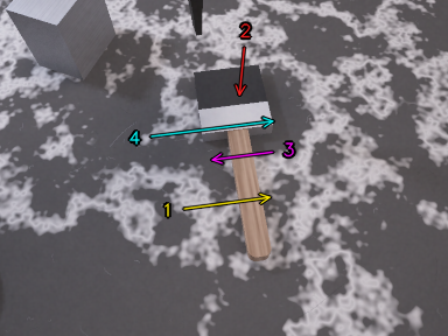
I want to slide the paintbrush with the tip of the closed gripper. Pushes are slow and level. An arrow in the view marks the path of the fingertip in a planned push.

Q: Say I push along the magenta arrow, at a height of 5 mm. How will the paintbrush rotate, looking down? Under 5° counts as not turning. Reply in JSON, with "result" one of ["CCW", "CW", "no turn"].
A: {"result": "CW"}
